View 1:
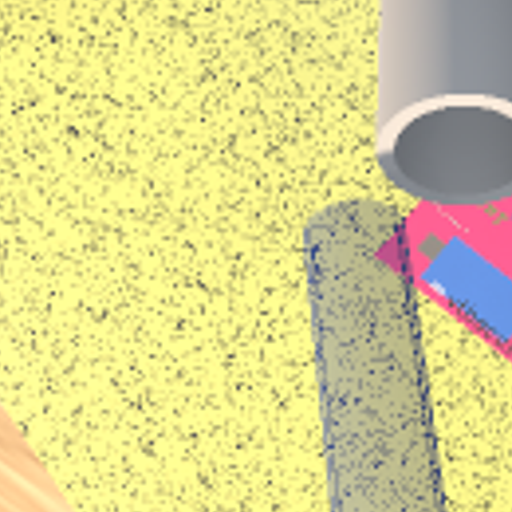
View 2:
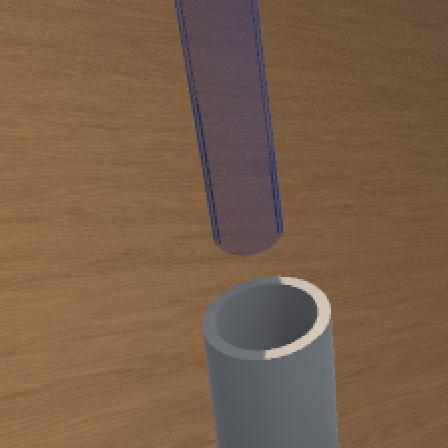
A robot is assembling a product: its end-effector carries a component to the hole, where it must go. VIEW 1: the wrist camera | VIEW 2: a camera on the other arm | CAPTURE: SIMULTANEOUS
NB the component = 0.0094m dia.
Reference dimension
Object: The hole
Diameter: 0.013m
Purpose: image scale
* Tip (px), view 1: [354, 231]
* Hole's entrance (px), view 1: [463, 151]
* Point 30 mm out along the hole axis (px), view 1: [467, 419]
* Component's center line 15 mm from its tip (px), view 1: [370, 360]
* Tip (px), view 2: [248, 231]
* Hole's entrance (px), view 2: [266, 315]
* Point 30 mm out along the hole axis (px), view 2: [246, 110]
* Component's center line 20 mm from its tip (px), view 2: [231, 110]
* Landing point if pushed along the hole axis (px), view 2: [251, 265]
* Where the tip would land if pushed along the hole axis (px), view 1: [355, 184]
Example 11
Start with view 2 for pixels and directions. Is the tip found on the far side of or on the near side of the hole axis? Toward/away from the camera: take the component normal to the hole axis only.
Far side
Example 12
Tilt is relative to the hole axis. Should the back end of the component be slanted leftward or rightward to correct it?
It should be slanted rightward.
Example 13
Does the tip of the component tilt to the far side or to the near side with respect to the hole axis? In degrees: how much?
Far side, 7°
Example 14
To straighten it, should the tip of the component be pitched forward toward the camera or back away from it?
The tip should be pitched forward toward the camera.
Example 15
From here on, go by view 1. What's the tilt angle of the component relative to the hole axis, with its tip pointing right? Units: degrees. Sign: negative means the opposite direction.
-7
